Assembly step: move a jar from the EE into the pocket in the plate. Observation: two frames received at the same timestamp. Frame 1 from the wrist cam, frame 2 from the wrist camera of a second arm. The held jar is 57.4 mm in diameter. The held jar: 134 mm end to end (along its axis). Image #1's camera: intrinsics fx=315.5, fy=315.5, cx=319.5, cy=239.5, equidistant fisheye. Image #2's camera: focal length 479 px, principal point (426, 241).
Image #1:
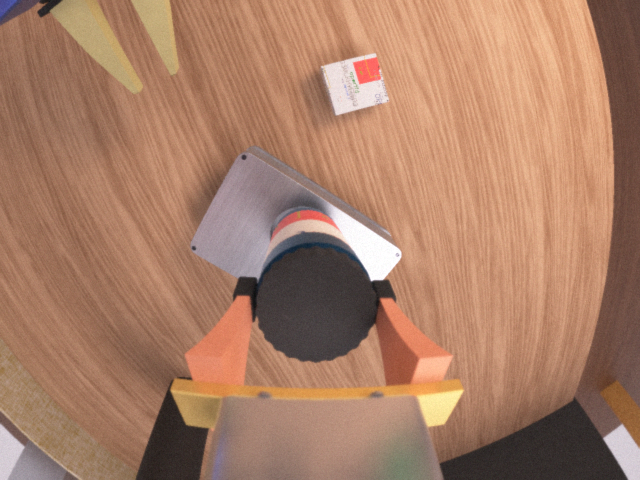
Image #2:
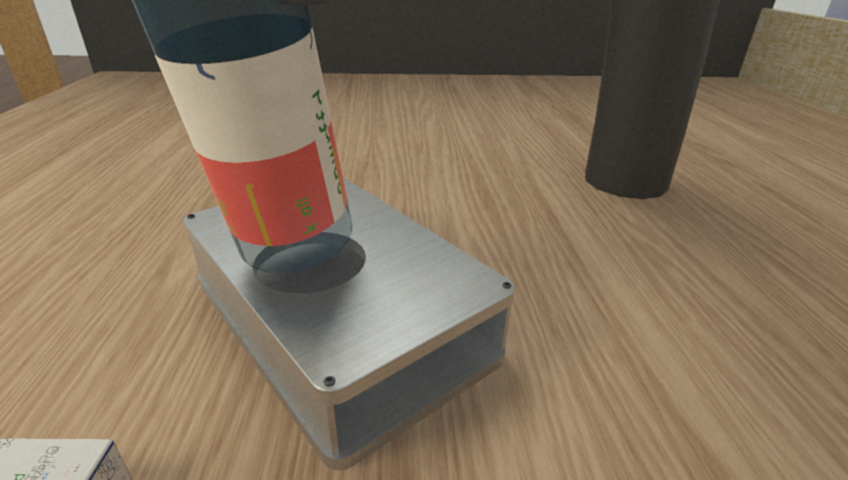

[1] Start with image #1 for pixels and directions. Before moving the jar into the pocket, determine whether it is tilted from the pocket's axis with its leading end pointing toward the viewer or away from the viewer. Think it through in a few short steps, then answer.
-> Leading end at (306, 240)
50 mm back along its center line: (308, 257)
If it were straight, that would be at (306, 269)
The difference has a component of 11.1 px toward the viewer
At about 1.27 px/mm, that's 11.1 / 1.27 = 8.7 mm
Its back end leans asin(8.7 / 50) = 10° that way, so its leading end points away from the viewer
=> Away
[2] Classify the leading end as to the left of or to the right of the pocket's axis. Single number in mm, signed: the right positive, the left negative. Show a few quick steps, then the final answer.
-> Leading end at (306, 240), pocket at (302, 237)
Gap along the axis ≈ 15.8 mm
Pushed straight in, it lands at (306, 233)
Its miss has a component of 4.1 px to the right
Scale that way ≈ 1.12 px/mm
Offset = 4.1 / 1.12 = 3.7 mm
=> 3.7
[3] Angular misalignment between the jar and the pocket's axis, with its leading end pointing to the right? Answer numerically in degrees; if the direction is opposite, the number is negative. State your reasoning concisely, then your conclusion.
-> Leading end at (306, 240)
50 mm back along its center line: (308, 257)
If it were straight, that would be at (306, 269)
The difference has a component of 2.3 px to the right
At about 1.43 px/mm, that's 2.3 / 1.43 = 1.6 mm
Its back end leans asin(1.6 / 50) = 2° that way, so its leading end points to the left
=> -2
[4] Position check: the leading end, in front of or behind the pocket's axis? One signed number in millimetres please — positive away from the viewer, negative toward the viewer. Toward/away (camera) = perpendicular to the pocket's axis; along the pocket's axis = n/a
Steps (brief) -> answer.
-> Image #1: leading end at (306, 240), pocket at (302, 237)
Image #2: leading end at (296, 236), pocket at (310, 259)
Let g be the gap along the axis, d the offset away from image #1's camera, and s the offset to the right in image #1
s ≈ 3.7 mm
In image #1 it looks 2.5 mm out along the axis: 0.39 g + 0.92 d - 0.02 s = 2.5
In image #2 it looks 12.6 mm out along the axis: 0.84 g + 0.45 d + 0.3 s = 12.6
Solving: g = 15.8 mm, d = -3.9 mm
=> -3.9
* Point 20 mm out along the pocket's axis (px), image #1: (301, 247)
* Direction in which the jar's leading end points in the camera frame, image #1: [-0.08, -0.23, 0.97]
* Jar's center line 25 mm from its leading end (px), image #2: (284, 195)
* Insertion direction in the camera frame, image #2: [-0.02, 0.85, 0.52]
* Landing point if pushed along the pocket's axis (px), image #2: (300, 262)
